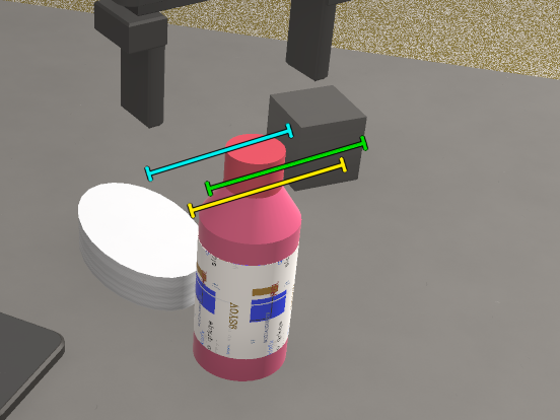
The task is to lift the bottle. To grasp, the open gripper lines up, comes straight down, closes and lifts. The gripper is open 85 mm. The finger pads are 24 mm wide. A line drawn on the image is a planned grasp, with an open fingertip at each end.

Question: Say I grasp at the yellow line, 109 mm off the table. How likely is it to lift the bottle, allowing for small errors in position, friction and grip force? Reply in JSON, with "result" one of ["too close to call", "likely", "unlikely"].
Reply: {"result": "likely"}
